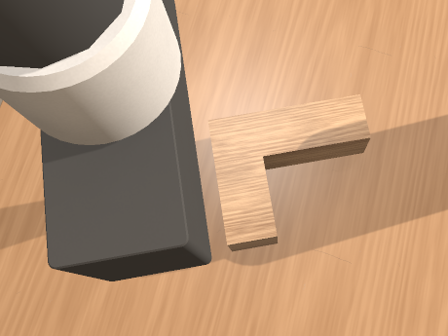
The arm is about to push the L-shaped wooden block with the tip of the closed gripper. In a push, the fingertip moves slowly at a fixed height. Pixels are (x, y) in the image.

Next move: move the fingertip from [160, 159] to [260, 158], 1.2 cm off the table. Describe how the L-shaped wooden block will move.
It slides along with almost no turn.
